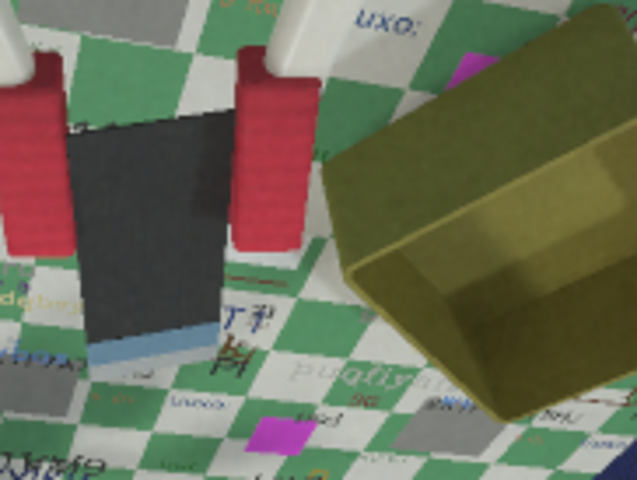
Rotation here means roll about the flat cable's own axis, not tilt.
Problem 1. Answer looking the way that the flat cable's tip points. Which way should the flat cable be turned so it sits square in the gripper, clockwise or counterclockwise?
Clockwise
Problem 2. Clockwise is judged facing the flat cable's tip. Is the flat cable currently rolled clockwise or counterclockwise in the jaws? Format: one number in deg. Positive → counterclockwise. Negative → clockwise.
-11
